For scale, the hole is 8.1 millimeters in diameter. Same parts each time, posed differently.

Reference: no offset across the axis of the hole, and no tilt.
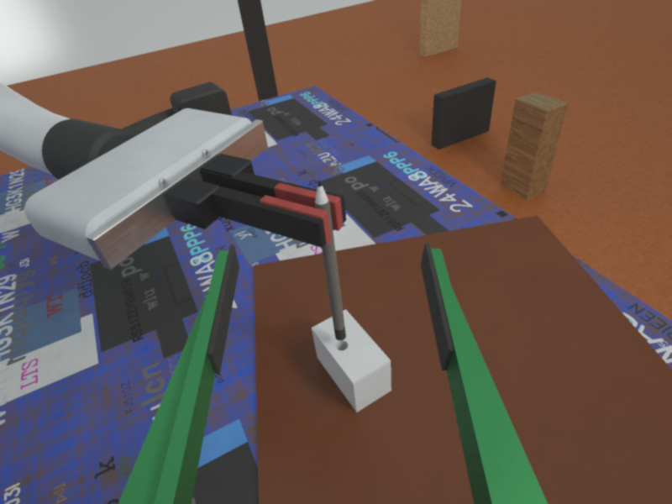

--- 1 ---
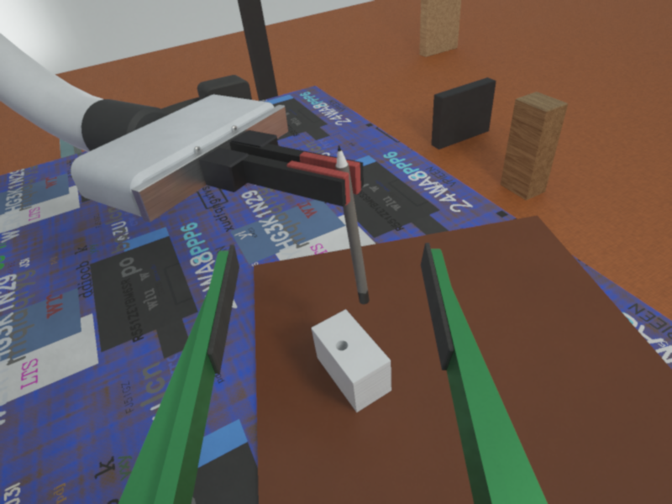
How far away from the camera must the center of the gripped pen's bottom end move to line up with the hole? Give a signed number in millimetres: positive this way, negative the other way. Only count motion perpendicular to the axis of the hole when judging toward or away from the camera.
-29
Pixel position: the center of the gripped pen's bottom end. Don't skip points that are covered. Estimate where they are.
(364, 301)
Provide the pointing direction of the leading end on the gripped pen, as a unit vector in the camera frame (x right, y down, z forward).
[0.16, 0.77, 0.62]

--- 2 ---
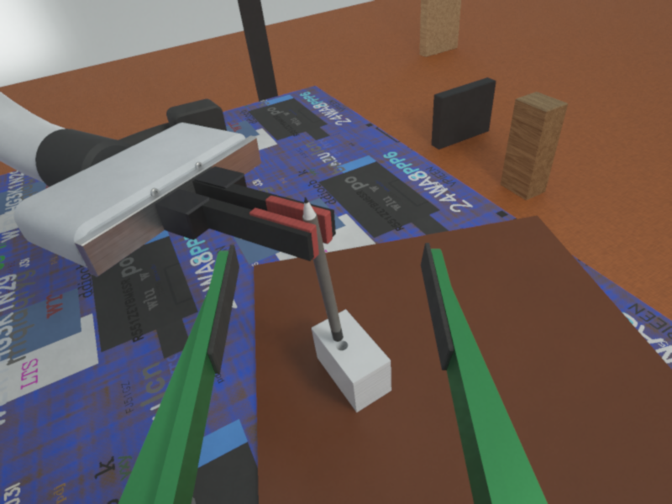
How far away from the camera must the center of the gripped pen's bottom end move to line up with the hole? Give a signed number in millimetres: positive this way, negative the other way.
-4
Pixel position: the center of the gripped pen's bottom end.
(338, 338)
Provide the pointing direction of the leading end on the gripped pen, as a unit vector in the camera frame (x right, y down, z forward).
[0.14, 0.70, 0.70]

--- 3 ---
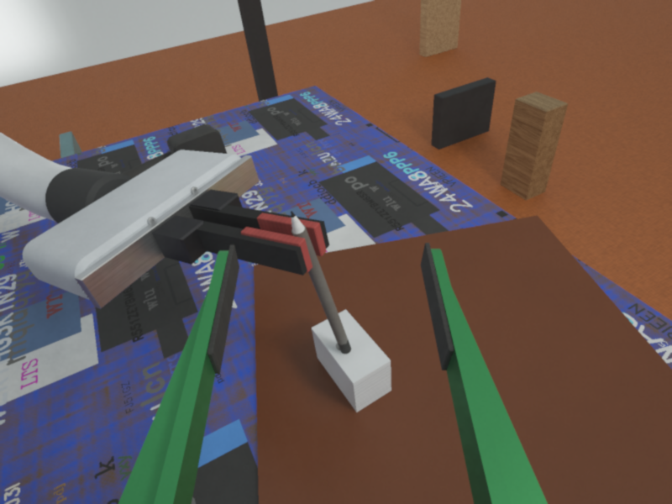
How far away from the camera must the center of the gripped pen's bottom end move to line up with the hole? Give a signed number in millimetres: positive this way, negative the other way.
4
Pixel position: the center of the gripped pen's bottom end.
(346, 350)
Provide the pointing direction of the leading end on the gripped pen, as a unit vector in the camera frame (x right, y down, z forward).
[0.23, 0.70, 0.67]

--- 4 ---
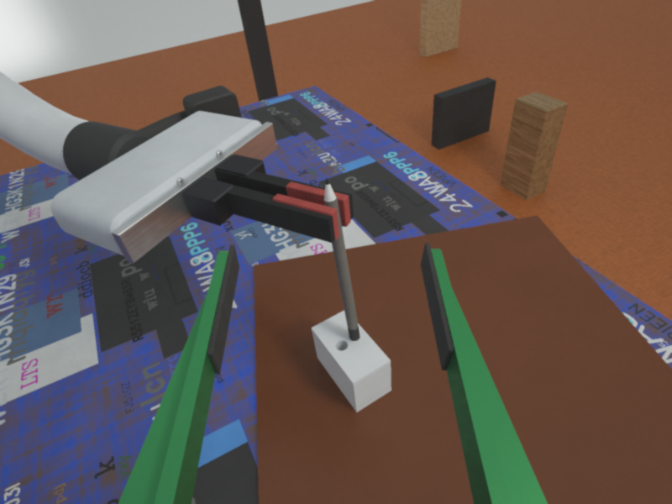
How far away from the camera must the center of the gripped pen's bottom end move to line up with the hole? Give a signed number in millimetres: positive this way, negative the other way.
-4
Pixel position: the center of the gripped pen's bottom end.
(354, 338)
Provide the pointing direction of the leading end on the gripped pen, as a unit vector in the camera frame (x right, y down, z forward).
[0.15, 0.80, 0.58]

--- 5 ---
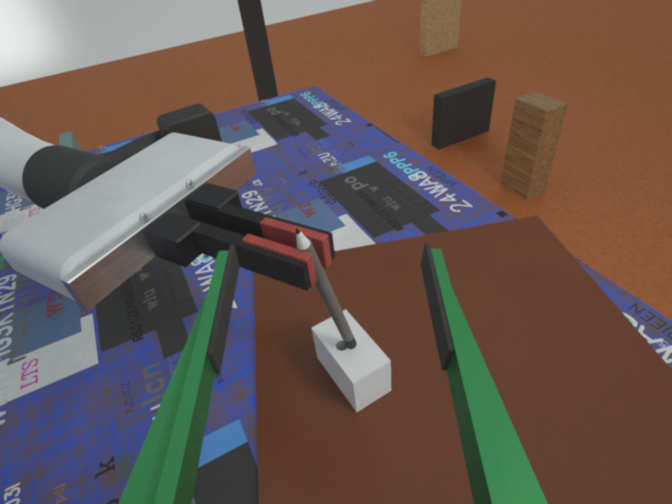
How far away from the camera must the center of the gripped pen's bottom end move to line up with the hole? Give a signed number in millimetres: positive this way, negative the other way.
3
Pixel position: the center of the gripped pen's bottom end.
(351, 344)
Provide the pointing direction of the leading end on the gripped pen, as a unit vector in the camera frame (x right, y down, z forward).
[0.24, 0.60, 0.77]

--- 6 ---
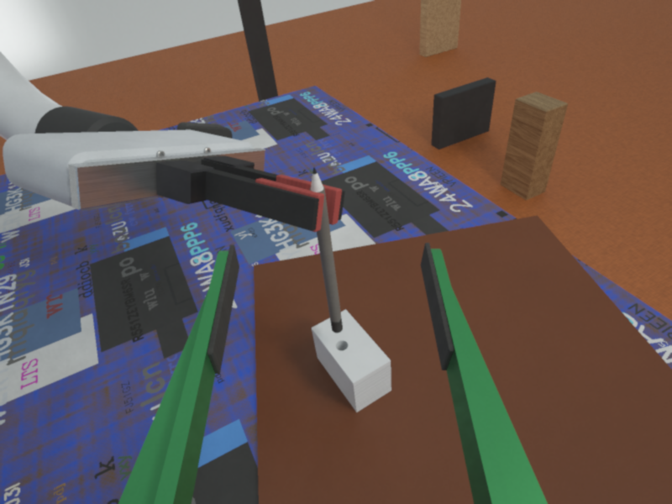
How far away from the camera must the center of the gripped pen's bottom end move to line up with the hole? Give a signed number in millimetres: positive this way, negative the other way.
-2
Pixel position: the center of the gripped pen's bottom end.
(337, 329)
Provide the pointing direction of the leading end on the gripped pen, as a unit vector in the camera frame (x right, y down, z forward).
[0.09, 0.75, 0.65]

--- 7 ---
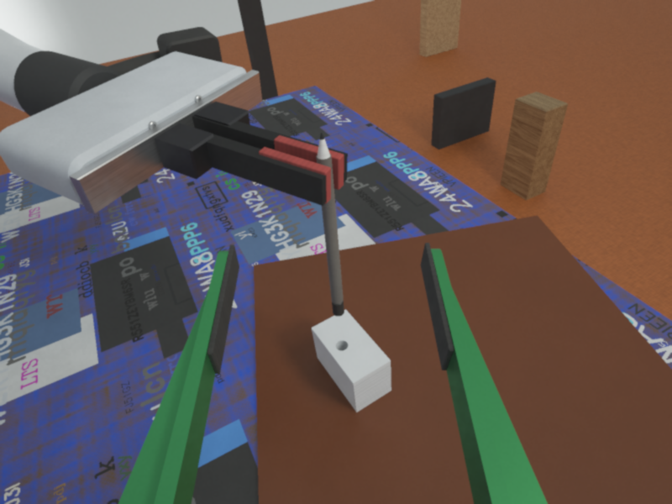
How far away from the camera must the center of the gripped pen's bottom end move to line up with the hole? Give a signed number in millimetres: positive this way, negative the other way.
-3
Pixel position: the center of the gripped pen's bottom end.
(338, 313)
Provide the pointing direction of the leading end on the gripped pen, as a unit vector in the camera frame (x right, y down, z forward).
[0.07, 0.78, 0.62]
